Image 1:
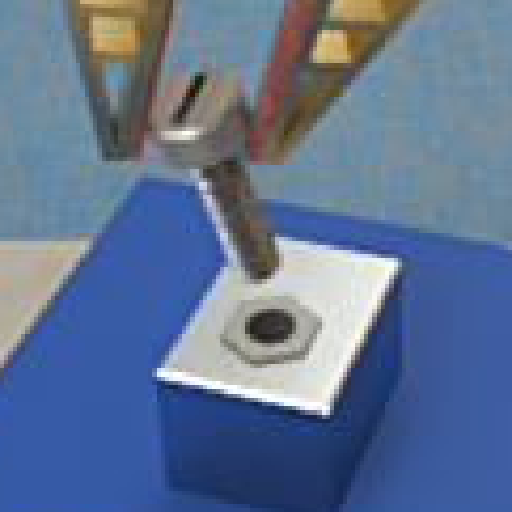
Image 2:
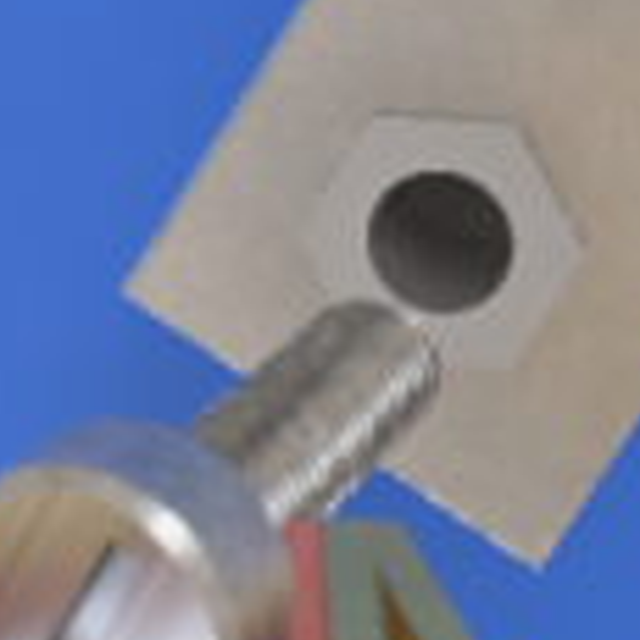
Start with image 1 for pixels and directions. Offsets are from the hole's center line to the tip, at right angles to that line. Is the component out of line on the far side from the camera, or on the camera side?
On the camera side, 3.4 mm.
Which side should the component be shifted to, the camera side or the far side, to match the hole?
The far side, 3.4 mm.
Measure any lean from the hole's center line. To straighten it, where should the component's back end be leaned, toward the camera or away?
It should be leaned away from the camera.
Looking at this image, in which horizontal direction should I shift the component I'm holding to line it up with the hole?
To the right.
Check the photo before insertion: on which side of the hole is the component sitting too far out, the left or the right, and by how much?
The left, 1.5 mm
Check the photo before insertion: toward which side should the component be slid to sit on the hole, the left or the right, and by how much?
The right, 1.5 mm
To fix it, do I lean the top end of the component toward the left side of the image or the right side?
Right side
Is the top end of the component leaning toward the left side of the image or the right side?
Left side
